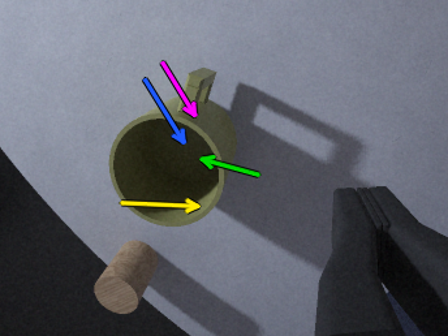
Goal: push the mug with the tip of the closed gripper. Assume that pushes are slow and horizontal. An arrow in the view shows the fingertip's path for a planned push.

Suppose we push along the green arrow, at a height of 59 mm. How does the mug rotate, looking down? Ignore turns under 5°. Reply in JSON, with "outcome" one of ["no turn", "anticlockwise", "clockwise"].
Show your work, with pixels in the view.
The push goes from (258, 174) to (202, 159).
In the view, it goes mostly left.
The center of mass is at (183, 145). Projected to the push's height, it's at (177, 152).
The push's line passes through the center of mass.
Pushing left, through the center of mass, slides it with almost no turn.
Answer: {"outcome": "no turn"}
